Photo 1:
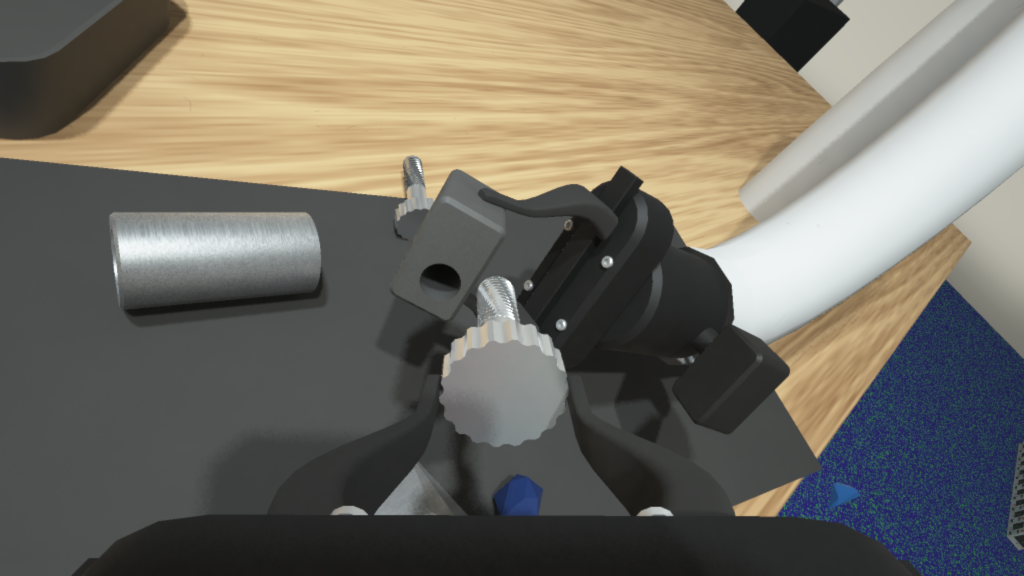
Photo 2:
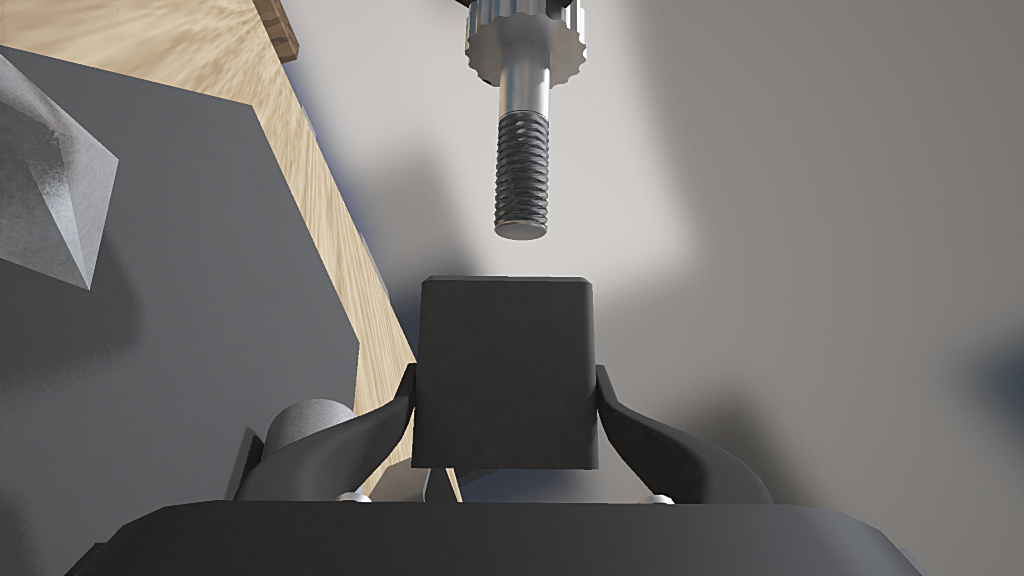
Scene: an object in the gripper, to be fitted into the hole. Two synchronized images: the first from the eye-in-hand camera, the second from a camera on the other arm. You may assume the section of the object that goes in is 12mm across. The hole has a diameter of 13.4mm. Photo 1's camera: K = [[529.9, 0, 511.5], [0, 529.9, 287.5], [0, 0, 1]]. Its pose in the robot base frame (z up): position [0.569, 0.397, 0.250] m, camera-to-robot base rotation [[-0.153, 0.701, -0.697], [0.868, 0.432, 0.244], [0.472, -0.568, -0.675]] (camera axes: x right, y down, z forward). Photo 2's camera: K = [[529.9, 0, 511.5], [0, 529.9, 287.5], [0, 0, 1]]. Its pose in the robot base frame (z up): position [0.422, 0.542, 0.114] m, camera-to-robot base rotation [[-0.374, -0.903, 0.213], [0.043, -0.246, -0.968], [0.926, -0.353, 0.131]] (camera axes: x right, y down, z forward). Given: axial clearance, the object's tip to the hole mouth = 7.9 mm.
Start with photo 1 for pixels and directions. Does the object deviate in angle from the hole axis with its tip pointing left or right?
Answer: Left

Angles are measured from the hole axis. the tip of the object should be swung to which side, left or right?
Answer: right
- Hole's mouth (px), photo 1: (440, 282)
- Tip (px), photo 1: (495, 292)
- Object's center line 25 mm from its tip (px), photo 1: (499, 332)
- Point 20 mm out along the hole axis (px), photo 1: (432, 310)
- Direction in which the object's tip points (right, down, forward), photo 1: [-0.07, -0.42, 0.90]
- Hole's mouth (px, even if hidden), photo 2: (479, 287)
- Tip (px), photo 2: (520, 232)
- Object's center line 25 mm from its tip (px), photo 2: (523, 128)
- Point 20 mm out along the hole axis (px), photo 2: (481, 210)
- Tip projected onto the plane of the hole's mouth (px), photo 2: (520, 267)
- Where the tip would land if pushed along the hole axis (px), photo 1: (496, 282)

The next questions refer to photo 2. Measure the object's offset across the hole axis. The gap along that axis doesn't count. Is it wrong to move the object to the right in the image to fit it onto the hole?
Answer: Yes

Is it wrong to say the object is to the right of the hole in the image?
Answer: No
